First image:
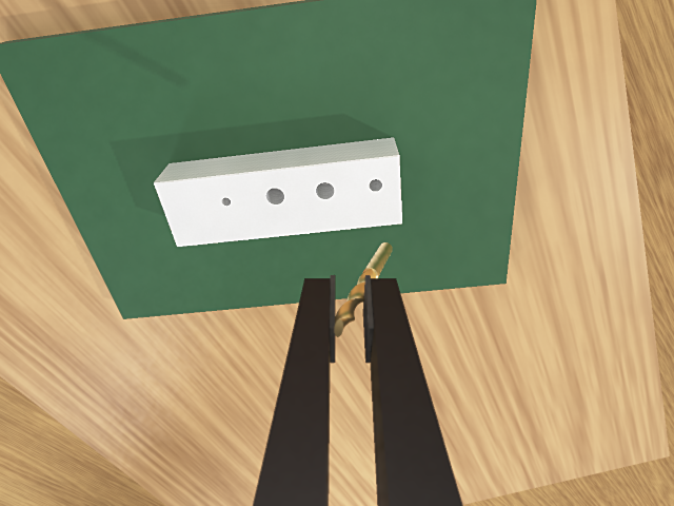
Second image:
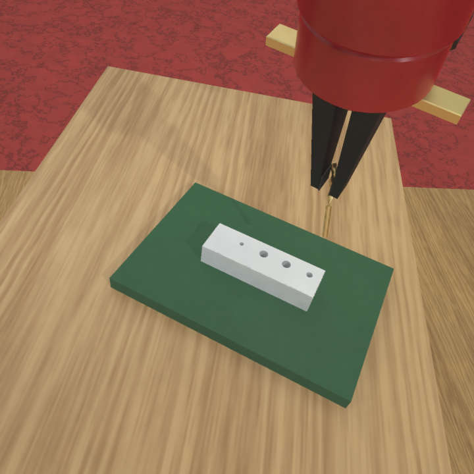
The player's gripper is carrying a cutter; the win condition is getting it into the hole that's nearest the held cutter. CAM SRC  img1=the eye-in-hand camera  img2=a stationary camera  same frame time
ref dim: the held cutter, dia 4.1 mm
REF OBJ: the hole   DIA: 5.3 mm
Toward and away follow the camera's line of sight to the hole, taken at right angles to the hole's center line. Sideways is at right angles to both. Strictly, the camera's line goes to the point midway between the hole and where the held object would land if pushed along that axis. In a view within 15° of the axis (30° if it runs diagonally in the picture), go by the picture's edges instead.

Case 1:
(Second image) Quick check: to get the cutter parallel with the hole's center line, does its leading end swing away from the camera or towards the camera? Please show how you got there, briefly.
If it were straight, the cutter would be seen about 45° from end-on
It's seen about 64° from end-on
Its rear end leans 64 - 45 = 19° away from the camera, so its leading end points towards the camera
Final answer: away
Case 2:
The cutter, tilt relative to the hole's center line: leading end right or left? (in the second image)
right
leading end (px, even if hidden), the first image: (386, 248)
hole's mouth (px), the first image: (375, 185)
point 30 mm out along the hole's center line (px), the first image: (381, 222)
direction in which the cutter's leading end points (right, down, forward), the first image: [0.27, -0.29, 0.92]
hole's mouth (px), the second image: (309, 274)
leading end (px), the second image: (324, 236)
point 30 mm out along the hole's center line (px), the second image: (319, 250)
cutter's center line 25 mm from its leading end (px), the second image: (329, 204)
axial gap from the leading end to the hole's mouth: 46.2 mm
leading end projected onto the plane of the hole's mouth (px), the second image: (309, 274)
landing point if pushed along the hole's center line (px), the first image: (375, 185)
